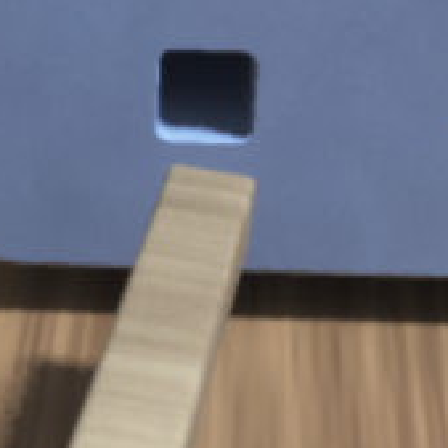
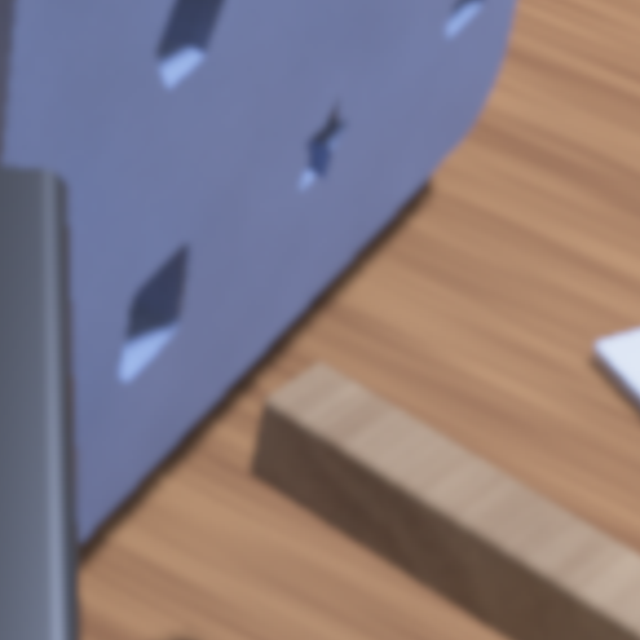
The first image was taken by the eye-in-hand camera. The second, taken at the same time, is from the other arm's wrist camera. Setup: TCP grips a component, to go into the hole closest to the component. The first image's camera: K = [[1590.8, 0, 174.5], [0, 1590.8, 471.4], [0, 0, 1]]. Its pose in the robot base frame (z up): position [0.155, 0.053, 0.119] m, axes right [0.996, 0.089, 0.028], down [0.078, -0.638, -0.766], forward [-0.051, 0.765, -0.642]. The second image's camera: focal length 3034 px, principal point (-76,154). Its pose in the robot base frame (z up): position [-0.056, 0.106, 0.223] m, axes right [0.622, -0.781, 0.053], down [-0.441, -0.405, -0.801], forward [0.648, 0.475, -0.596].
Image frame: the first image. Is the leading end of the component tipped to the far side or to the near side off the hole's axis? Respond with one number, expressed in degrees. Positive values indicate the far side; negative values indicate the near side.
0

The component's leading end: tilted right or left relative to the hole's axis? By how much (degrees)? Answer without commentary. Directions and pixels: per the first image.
9 deg right

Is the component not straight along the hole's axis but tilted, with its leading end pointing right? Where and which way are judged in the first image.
Yes

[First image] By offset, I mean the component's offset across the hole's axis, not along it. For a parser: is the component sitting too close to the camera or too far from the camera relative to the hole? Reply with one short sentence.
It is too far from the camera.

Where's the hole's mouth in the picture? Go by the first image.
(206,97)

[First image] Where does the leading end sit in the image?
(207,209)

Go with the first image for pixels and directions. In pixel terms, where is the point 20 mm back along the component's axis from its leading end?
(177,308)

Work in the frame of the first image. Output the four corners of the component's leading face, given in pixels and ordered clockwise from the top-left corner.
(168,163), (256,178), (245,253), (160,239)

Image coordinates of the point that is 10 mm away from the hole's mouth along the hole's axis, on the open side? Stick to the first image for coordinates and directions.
(205,138)

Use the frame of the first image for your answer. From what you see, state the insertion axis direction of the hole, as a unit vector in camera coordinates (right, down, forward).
[0.02, -0.64, 0.77]

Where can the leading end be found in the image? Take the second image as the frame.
(285,418)

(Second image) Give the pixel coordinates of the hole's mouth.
(155,312)

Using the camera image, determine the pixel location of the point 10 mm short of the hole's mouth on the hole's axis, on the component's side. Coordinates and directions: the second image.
(243,352)

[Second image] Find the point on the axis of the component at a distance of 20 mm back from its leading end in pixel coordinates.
(452,522)

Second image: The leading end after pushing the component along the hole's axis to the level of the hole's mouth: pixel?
(152,356)

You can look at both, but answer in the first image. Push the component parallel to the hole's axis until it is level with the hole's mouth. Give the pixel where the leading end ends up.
(207,143)

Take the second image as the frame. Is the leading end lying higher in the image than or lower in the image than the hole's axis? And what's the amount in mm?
4.1 mm lower

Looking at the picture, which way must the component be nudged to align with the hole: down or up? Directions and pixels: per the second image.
Up
